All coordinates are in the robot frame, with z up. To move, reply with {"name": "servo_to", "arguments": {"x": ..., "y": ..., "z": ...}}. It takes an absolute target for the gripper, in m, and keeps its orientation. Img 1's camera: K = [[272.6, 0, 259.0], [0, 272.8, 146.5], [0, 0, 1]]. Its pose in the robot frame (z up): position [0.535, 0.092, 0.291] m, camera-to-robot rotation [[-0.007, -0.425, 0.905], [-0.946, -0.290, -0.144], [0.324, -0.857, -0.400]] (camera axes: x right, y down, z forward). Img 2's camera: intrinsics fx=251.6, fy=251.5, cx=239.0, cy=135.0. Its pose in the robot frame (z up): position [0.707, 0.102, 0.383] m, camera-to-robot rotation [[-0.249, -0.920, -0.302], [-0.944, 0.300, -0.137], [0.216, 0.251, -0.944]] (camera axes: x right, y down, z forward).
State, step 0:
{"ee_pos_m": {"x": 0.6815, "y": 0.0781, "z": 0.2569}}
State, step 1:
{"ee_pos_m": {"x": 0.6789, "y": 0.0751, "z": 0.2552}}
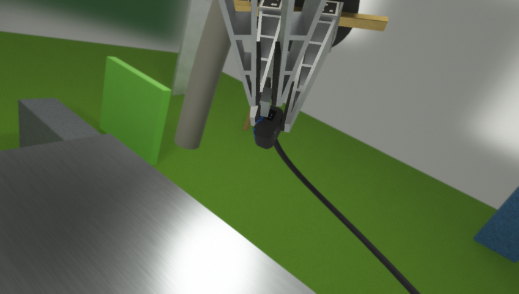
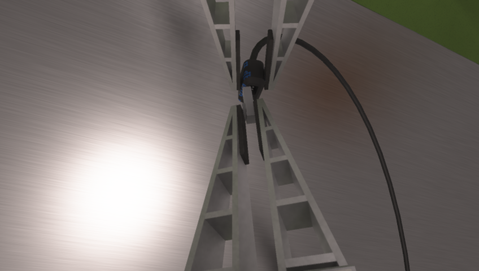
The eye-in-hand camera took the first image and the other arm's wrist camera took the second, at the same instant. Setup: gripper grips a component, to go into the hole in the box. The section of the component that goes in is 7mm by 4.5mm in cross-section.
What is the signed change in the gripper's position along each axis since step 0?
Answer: {"x": -0.0026, "y": -0.0030, "z": -0.0017}
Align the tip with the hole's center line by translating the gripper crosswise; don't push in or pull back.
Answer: {"name": "servo_to", "arguments": {"x": 0.6773, "y": 0.0717, "z": 0.2553}}
